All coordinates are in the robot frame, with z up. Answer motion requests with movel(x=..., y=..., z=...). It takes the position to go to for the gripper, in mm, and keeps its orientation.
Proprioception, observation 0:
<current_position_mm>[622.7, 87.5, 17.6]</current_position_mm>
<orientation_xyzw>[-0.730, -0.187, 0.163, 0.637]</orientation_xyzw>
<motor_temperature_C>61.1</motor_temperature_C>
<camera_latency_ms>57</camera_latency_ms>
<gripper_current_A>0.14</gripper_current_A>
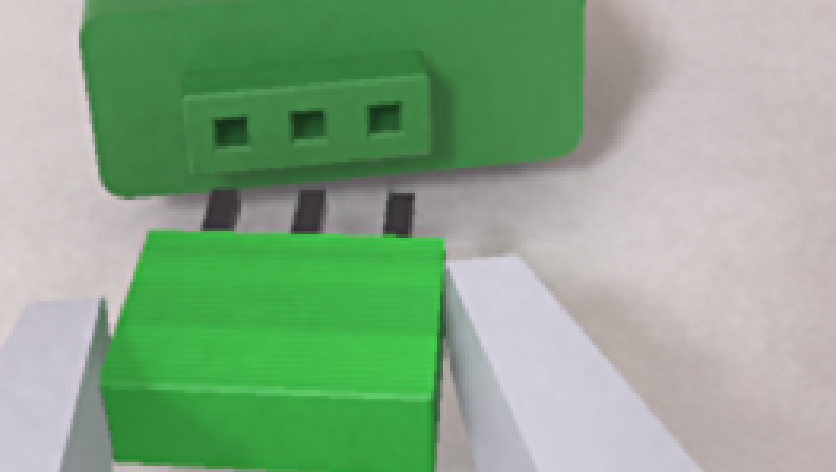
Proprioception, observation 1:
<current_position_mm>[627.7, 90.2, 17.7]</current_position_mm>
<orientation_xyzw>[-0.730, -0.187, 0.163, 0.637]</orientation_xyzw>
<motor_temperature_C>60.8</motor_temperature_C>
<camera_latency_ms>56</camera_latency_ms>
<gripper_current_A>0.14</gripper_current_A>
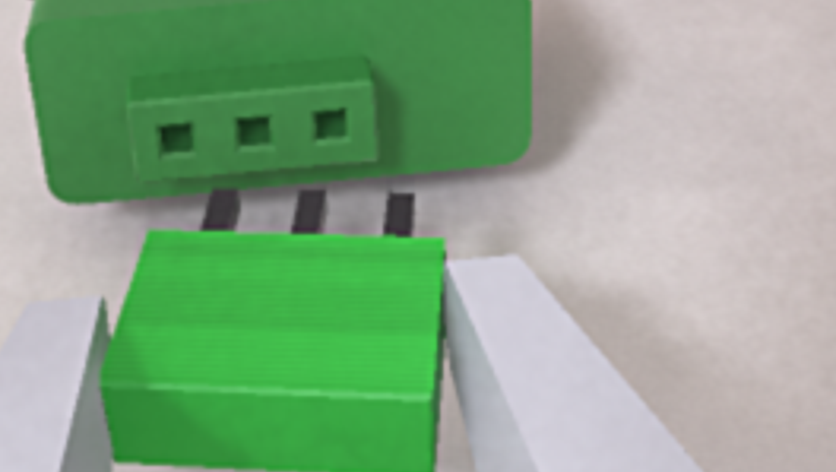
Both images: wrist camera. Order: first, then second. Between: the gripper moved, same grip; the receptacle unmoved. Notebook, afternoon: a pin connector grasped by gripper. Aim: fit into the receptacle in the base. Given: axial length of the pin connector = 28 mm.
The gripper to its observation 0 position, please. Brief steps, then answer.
Now at [627.7, 90.2, 17.7]
Move by [-5.0, -2.7, -0.1]
x: 627.7 - 5.0 = 622.7
y: 90.2 - 2.7 = 87.5
z: 17.7 - 0.1 = 17.6
=> movel(x=622.7, y=87.5, z=17.6)
